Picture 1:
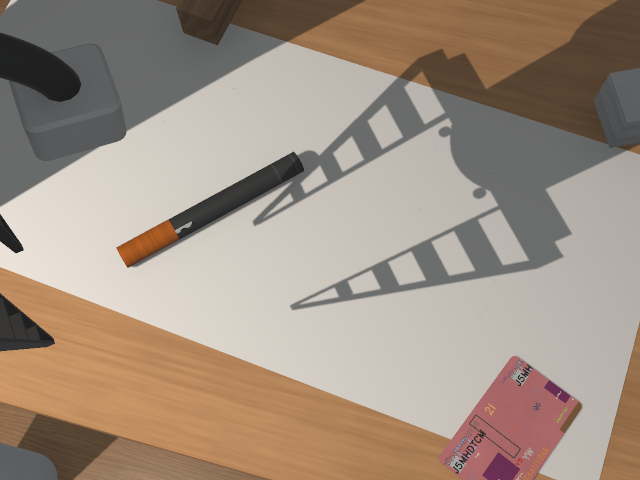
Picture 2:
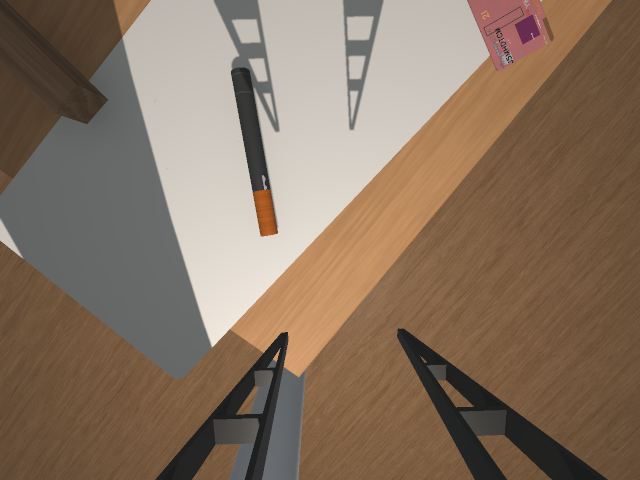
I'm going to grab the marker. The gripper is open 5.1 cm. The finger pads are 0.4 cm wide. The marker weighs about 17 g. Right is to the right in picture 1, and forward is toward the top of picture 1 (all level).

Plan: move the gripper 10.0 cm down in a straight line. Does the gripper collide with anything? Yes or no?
No
